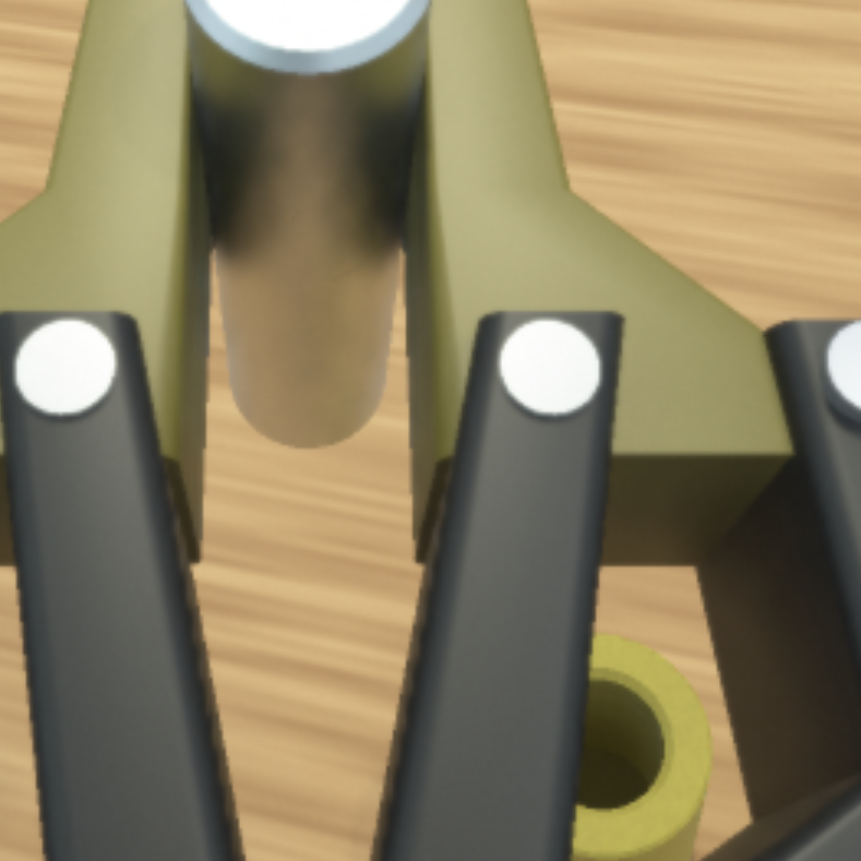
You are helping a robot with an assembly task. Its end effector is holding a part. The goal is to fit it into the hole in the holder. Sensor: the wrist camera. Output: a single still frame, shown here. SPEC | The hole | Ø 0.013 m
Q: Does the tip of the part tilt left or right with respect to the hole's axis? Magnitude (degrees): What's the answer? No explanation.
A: Left, 7°
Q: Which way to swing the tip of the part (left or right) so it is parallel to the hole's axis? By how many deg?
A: Right, 7°
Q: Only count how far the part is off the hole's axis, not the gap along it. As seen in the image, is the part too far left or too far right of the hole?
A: Too far left
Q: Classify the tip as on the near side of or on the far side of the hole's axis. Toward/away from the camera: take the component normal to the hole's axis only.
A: Far side
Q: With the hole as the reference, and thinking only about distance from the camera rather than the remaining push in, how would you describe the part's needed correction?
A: Closer to the camera
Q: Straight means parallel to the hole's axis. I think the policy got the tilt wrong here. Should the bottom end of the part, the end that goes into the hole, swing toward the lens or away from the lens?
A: toward
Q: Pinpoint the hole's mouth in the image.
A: (598, 740)
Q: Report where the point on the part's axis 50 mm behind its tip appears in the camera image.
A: (307, 39)
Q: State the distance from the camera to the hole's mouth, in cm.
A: 17.4 cm
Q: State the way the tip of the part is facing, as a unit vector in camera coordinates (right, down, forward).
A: [0.00, 0.47, 0.88]
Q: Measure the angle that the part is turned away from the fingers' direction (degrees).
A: 90°
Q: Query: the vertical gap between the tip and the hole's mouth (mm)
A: 54 mm
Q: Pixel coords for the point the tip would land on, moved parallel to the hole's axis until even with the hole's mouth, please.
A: (373, 623)
